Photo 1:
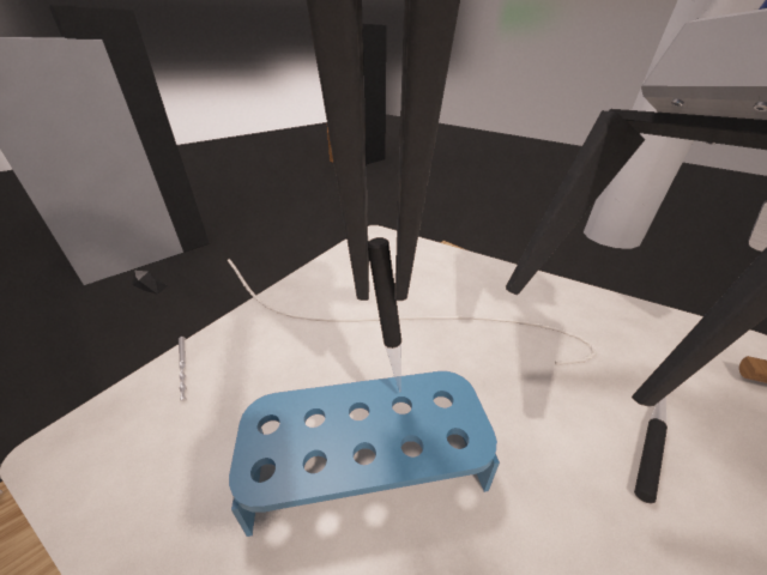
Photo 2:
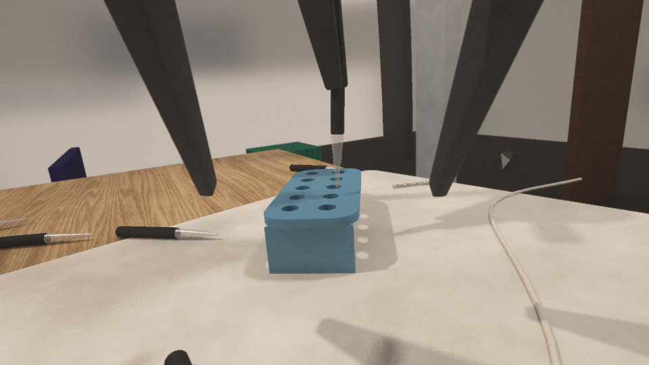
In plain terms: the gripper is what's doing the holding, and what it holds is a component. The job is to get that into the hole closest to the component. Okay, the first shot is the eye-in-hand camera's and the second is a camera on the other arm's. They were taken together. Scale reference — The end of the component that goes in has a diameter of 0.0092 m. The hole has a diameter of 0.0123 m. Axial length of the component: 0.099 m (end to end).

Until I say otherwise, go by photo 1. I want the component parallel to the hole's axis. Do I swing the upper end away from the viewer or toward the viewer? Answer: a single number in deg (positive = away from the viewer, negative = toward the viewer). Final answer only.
-1.2

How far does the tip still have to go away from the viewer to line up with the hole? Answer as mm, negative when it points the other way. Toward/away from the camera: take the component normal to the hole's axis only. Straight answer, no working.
-5

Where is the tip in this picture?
(400, 391)

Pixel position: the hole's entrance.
(401, 404)

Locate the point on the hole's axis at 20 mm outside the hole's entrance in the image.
(403, 382)

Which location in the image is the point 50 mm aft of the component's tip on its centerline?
(390, 326)

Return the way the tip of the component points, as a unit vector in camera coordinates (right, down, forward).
[0.13, 0.83, 0.55]

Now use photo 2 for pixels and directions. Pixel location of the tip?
(337, 187)

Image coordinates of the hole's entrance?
(330, 196)

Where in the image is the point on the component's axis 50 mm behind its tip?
(337, 118)

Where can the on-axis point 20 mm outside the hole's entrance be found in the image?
(329, 169)

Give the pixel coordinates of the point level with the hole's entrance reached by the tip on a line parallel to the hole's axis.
(337, 195)

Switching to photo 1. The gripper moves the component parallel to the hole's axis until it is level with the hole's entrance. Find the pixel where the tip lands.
(399, 397)
